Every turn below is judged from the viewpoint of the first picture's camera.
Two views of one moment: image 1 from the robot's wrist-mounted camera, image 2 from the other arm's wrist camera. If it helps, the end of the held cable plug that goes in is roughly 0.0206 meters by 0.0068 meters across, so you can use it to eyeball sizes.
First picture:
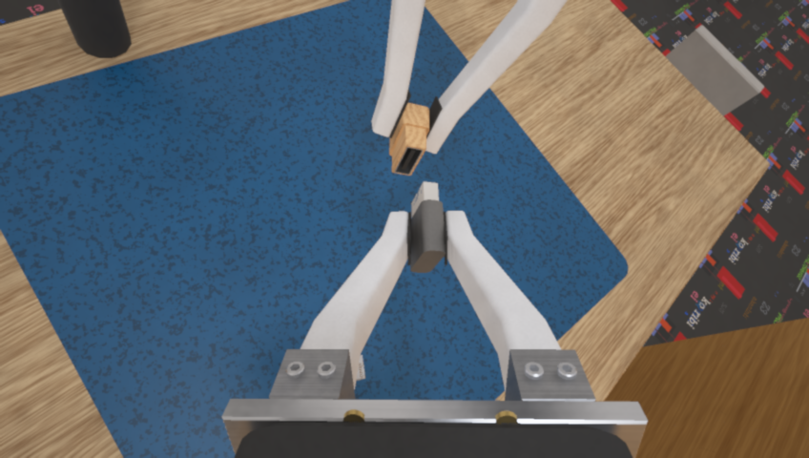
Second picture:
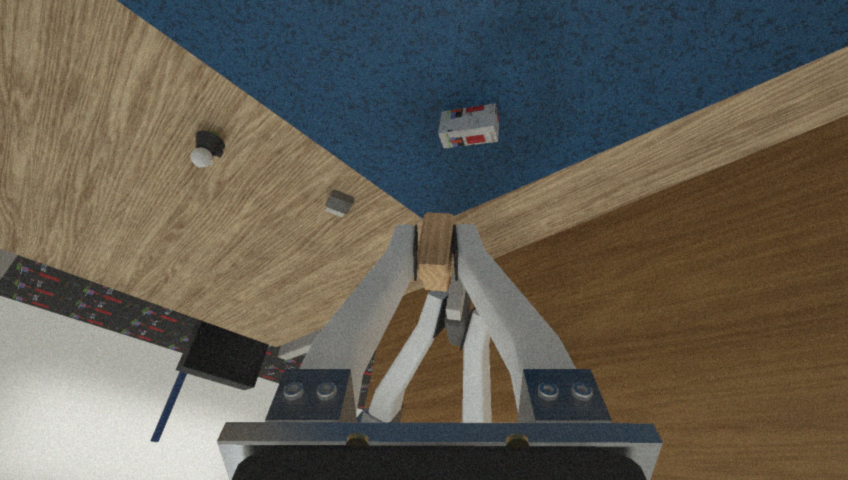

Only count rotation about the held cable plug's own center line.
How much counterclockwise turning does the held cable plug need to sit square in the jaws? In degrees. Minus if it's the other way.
17
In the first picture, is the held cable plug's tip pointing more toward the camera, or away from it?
Away
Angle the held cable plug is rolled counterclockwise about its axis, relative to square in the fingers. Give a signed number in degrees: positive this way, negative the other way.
-17
